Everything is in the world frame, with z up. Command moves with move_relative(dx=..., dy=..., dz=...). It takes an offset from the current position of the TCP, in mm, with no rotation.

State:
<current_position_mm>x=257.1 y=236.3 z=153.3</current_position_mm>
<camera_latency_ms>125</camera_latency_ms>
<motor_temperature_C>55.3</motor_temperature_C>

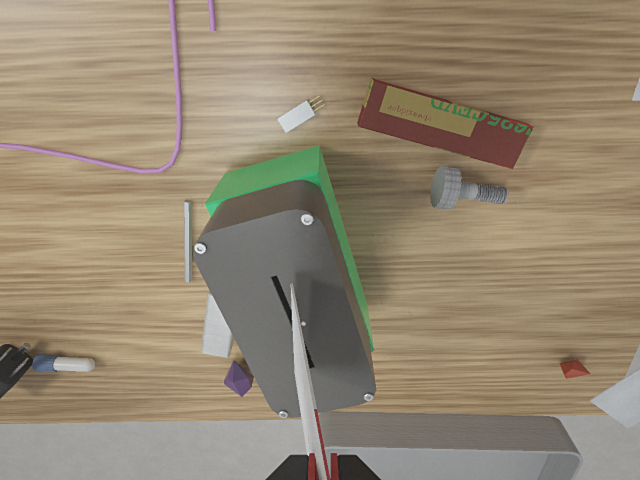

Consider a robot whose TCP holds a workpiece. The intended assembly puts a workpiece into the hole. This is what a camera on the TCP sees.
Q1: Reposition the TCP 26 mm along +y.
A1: move_relative(dx=0.0, dy=26.0, dz=0.0)
